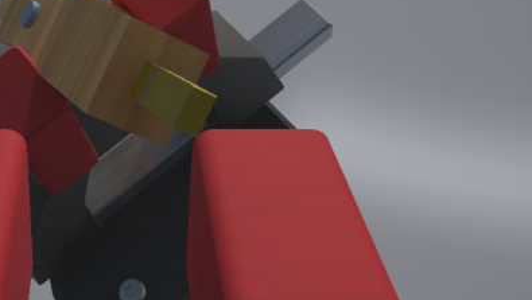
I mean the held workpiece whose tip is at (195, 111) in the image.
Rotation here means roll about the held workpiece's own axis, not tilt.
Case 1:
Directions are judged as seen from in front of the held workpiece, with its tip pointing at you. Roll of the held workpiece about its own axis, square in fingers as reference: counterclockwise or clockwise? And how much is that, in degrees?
28° counterclockwise
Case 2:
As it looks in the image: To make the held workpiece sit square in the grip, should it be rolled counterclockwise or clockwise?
clockwise
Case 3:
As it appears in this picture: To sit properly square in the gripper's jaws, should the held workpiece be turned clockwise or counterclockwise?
clockwise
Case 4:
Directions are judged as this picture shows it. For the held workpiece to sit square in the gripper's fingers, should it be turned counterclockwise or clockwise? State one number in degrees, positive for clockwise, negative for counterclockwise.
+28
